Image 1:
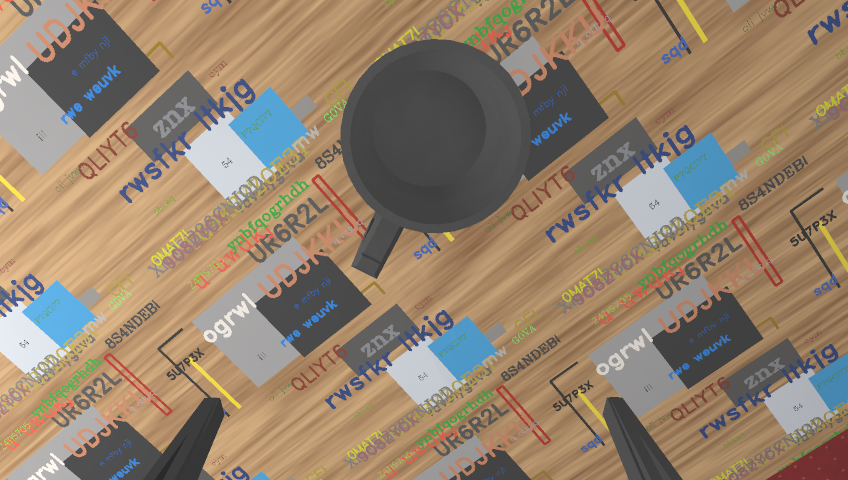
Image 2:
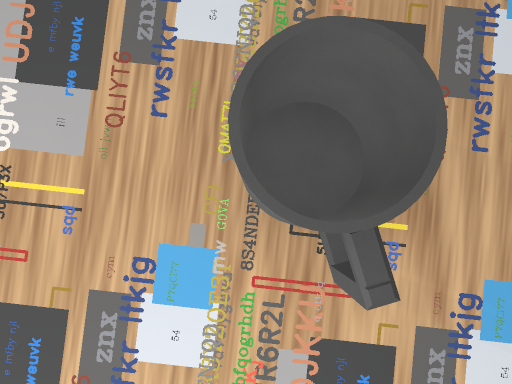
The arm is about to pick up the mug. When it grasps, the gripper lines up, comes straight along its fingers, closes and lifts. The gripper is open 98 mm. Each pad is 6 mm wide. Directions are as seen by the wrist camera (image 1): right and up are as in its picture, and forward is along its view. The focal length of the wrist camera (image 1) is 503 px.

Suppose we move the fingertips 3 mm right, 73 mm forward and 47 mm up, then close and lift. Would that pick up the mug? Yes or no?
No

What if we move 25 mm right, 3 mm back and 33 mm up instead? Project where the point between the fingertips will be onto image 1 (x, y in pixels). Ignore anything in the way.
(513, 276)

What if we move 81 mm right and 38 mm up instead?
(731, 259)
